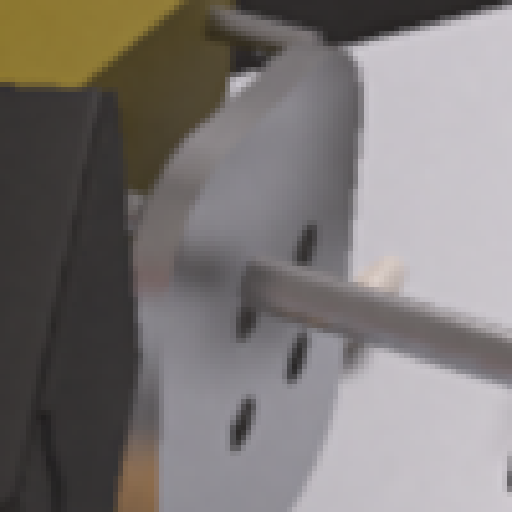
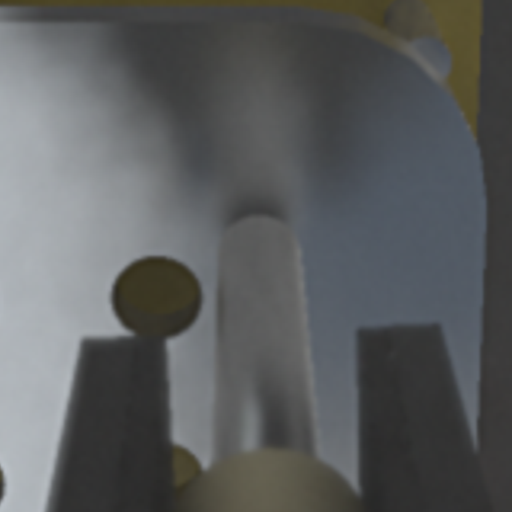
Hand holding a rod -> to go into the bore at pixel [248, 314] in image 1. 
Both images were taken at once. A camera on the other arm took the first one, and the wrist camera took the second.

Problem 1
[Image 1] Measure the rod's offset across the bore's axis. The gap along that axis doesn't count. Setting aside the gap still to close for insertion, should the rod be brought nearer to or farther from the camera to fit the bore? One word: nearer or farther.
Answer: farther
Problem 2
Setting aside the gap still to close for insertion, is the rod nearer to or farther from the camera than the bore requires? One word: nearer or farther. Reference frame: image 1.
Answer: nearer
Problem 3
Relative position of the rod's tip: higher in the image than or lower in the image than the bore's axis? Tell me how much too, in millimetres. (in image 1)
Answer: Higher, 5 mm
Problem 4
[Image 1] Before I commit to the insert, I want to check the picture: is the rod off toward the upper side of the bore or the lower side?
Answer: It's off toward the upper side in the picture.
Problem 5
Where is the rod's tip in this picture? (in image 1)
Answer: (249, 279)
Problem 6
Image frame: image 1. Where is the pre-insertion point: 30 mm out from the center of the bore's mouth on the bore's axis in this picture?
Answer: (445, 374)
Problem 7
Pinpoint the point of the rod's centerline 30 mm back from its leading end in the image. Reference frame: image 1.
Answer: (453, 341)
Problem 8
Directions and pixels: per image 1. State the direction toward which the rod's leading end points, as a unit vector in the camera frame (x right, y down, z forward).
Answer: [-0.90, -0.30, 0.31]
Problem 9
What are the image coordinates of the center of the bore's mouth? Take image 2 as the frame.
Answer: (156, 298)
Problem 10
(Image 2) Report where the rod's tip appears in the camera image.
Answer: (259, 252)
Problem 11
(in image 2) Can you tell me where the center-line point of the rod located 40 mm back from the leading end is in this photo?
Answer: (266, 465)
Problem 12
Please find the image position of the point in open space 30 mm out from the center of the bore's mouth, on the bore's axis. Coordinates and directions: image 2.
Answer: (139, 452)
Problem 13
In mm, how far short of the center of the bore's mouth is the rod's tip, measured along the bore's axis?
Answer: 2 mm
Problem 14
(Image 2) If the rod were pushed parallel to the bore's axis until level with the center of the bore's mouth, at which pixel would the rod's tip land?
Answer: (258, 242)
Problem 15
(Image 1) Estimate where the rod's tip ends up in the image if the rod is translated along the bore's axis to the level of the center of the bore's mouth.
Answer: (234, 275)
